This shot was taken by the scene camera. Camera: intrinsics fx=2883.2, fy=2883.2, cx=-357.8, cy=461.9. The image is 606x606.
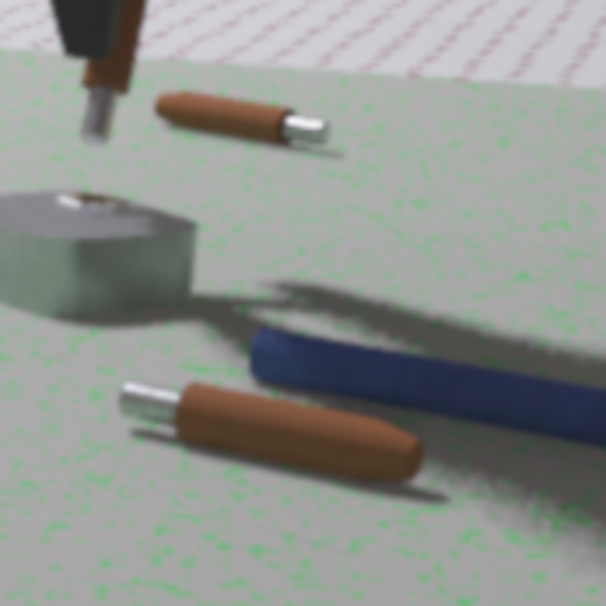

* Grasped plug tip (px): (93, 143)
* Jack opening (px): (93, 198)
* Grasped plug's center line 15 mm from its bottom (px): (109, 67)
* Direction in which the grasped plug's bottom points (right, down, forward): [-0.22, 0.96, -0.17]
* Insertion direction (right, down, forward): [-0.04, 0.96, 0.28]
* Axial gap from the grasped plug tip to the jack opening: 9.5 mm
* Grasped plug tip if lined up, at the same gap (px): (97, 147)
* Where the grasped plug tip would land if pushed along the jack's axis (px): (89, 194)
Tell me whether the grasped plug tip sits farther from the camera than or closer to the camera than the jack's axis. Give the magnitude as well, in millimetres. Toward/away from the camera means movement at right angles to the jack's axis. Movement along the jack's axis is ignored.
Hard to tell from this view: somewhere between 3.0 mm closer and 12.0 mm farther. A closer look or another angle would help.
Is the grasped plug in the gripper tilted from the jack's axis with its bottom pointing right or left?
Left
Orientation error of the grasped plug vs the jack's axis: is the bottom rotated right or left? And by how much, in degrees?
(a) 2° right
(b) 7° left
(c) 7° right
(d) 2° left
b
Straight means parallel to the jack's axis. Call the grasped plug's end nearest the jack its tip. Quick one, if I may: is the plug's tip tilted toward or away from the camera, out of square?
Toward
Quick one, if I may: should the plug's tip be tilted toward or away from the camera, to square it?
Away
